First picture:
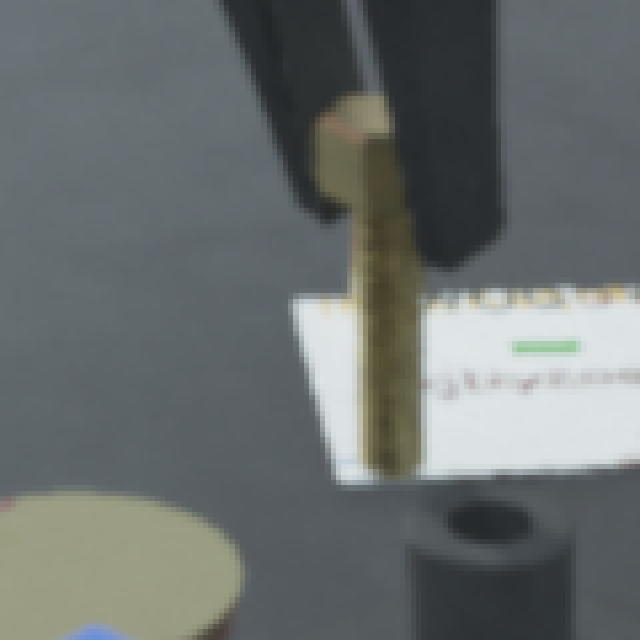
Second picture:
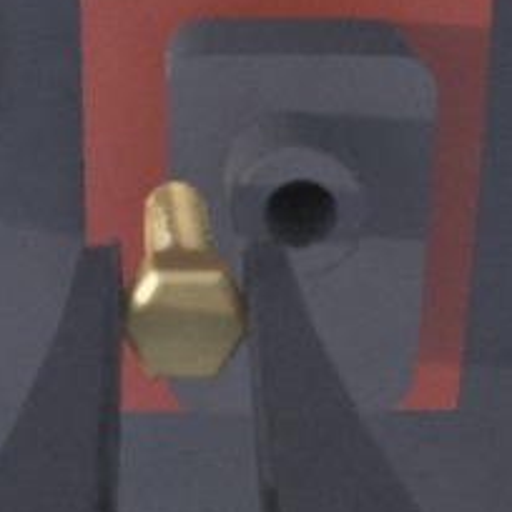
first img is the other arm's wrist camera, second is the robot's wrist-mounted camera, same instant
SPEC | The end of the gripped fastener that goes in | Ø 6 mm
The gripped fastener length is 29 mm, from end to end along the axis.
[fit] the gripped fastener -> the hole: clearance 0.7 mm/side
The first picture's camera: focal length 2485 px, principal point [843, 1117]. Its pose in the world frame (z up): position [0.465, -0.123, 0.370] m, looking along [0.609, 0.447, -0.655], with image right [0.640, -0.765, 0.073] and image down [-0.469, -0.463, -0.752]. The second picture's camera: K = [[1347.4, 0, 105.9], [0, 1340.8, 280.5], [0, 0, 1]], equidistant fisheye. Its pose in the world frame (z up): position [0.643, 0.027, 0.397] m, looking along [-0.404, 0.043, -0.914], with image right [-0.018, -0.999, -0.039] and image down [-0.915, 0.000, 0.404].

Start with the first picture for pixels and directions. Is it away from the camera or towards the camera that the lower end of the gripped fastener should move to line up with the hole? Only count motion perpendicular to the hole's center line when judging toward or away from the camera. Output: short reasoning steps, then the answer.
The first picture: tip at [391, 464], hole at [490, 522]
The second picture: tip at [175, 209], hole at [300, 214]
Let g be the gap along the axis, d the offset away from the first picture's camera, and s the offset to the right in the first picture
s ≈ -7.9 mm
In the first picture it looks 4.7 mm out along the axis: 0.88 g + 0.47 d + 0.01 s = 4.7
In the second picture it looks -3.7 mm out along the axis: 0.37 g - 0.79 d - 0.49 s = -3.7
Solving: g = 0.2 mm, d = 9.7 mm
So: towards
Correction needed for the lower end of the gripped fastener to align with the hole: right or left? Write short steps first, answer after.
Tip at [391, 464], hole at [490, 522]
Gap along the axis ≈ 0.2 mm
Pushed straight in, it lands at [391, 467]
Its miss has a component of 96.3 px left
Scale that way ≈ 12.12 px/mm
Offset = 96.3 / 12.12 = 7.9 mm
So: right
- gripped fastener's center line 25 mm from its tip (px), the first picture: [387, 168]
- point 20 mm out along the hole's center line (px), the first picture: [485, 286]
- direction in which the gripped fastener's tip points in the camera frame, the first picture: [-0.11, 0.76, 0.65]
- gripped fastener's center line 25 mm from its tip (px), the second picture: [183, 308]
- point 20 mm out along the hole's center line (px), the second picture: [322, 297]
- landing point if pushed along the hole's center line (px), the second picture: [175, 208]
